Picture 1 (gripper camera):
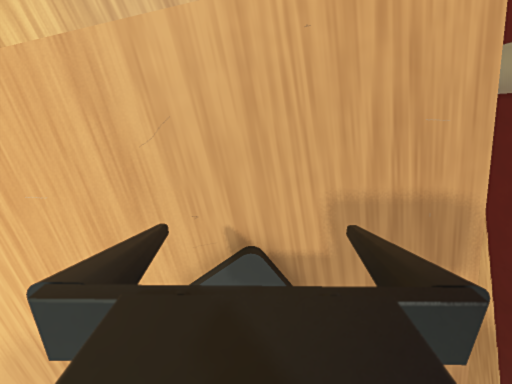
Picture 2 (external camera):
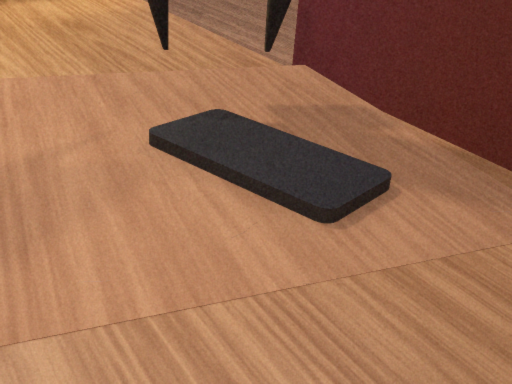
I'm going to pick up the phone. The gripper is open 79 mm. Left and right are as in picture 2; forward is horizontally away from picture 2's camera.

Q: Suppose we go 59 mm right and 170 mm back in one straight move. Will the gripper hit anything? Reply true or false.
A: false
